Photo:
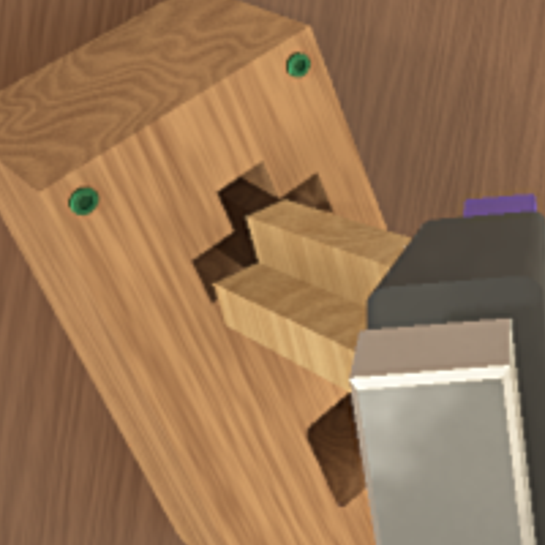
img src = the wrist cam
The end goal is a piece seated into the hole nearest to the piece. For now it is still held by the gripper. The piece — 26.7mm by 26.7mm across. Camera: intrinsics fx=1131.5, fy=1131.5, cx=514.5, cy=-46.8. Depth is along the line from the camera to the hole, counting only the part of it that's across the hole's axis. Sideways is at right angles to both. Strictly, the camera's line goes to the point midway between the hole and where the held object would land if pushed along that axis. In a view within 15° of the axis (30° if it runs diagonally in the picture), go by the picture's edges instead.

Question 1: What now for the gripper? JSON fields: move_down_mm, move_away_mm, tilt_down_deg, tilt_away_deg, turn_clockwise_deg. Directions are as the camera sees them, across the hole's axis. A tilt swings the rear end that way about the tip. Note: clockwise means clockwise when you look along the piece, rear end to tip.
{"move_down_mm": -4.0, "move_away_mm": -5.5, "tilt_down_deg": 5, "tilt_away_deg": 10, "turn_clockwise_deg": -12}
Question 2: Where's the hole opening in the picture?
(265, 236)
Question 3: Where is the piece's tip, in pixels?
(283, 273)
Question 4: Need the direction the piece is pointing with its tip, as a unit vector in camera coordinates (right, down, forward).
[-0.62, 0.03, 0.79]
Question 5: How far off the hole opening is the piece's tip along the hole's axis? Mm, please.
4 mm
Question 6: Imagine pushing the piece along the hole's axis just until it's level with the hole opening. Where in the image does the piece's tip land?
(272, 266)
